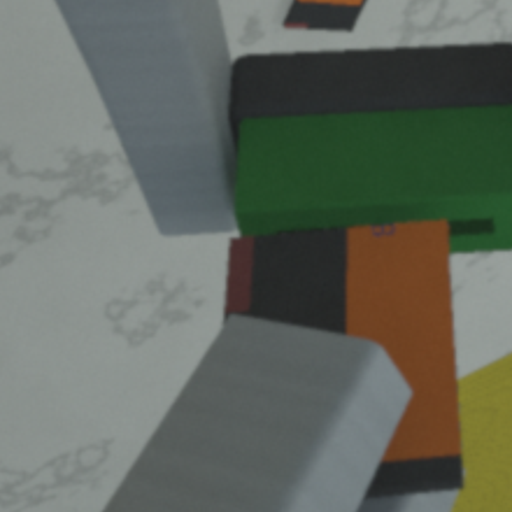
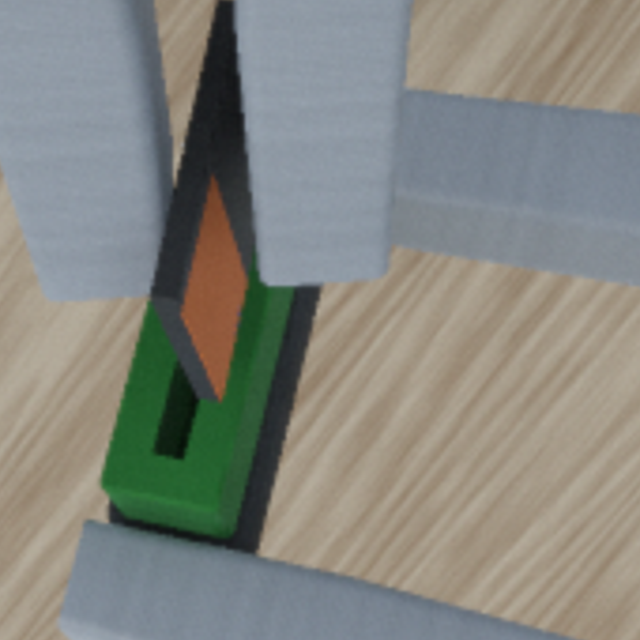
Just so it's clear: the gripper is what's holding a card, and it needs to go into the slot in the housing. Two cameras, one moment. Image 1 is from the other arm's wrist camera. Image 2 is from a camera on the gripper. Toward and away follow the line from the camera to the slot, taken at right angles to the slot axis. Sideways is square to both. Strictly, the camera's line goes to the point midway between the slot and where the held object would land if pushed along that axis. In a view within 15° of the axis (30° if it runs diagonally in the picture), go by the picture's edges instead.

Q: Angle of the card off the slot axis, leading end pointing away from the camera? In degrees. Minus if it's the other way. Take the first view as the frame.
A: 0
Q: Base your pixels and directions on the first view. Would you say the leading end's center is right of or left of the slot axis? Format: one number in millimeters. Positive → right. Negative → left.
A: -5.0
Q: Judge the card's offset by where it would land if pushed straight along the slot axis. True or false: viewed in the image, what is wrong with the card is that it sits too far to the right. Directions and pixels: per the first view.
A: False
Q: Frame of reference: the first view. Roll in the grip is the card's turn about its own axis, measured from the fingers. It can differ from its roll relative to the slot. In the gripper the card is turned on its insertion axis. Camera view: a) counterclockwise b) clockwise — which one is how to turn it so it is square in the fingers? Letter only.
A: a
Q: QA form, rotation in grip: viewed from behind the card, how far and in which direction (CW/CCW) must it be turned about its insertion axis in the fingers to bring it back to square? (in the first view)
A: 15° CCW
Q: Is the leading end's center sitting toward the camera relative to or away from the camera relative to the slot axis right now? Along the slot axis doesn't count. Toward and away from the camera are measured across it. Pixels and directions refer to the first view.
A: toward
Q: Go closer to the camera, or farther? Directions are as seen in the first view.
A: Farther.
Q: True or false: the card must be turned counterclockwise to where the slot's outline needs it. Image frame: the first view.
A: False
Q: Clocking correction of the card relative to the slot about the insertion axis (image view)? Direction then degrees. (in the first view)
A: CW 2 deg
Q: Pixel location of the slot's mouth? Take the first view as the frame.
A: x=385, y=232
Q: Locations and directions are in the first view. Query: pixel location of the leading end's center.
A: x=339, y=233
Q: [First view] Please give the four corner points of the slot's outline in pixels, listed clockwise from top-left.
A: x=273, y=230, x=493, y=217, x=493, y=233, x=276, y=246
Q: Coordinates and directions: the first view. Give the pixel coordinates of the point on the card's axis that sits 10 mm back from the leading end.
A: x=339, y=307
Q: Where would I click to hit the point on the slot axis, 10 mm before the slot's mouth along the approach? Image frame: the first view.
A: x=386, y=304
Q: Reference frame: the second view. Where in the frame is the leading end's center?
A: x=238, y=270
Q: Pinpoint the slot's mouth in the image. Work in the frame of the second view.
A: x=203, y=321
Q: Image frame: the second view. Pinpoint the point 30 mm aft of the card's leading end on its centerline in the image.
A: x=200, y=154
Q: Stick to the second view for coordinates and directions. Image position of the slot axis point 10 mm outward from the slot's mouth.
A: x=190, y=290
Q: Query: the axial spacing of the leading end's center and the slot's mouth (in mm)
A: 1.4 mm
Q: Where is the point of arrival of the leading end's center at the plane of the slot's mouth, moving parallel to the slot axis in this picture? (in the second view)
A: x=239, y=274
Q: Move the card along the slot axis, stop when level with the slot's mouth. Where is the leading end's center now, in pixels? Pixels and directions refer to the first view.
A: x=340, y=223
